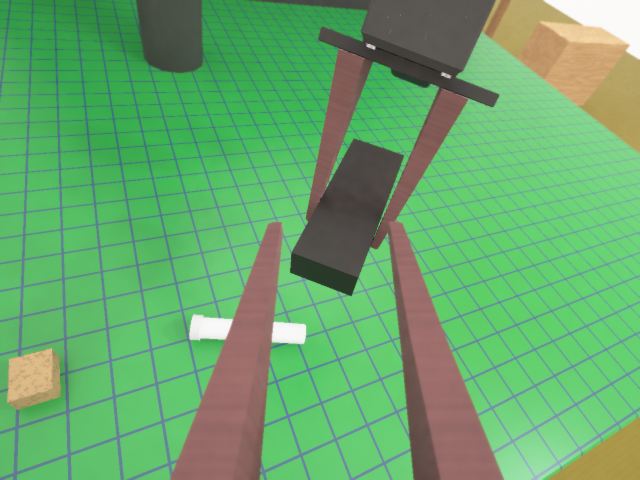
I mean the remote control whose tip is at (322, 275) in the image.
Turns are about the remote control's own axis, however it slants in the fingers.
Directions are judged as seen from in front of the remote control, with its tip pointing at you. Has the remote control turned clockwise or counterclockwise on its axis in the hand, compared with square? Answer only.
counterclockwise
